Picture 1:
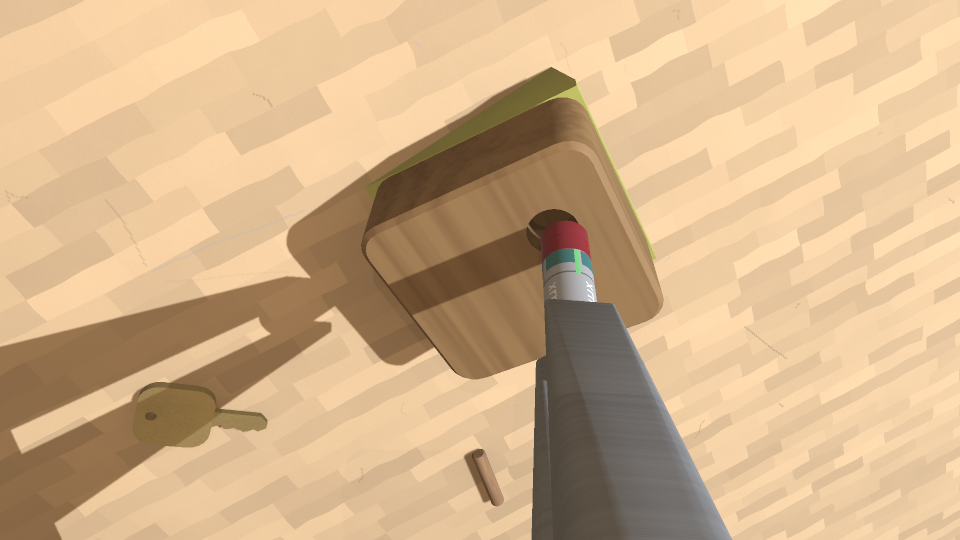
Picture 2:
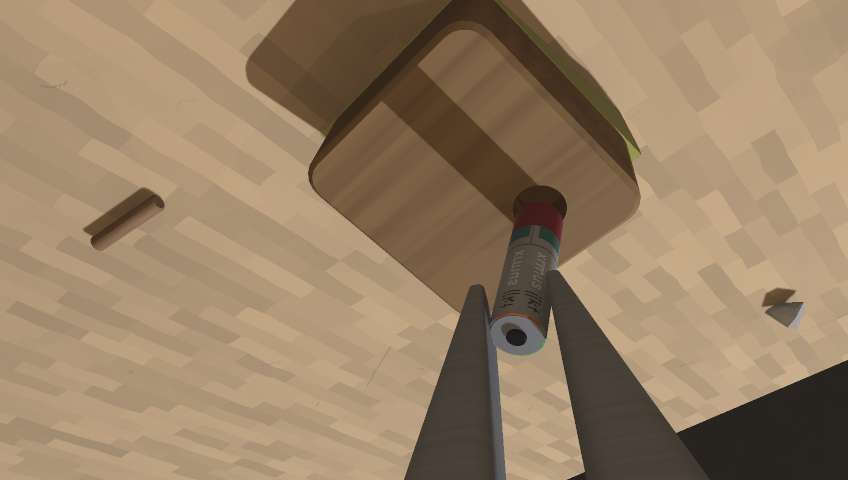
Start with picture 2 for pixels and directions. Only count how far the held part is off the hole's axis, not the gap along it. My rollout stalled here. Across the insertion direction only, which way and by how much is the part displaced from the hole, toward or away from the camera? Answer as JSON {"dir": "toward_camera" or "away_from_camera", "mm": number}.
{"dir": "away_from_camera", "mm": 3.4}
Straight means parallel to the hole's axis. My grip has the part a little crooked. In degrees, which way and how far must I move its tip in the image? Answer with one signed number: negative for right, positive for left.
7°
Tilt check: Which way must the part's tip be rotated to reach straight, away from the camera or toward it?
The tip must be rotated 2° away from the camera.
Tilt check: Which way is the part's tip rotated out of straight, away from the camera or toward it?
The tip is rotated 2° toward the camera.
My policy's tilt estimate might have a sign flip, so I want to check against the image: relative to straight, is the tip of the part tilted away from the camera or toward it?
The tip is tilted toward the camera.
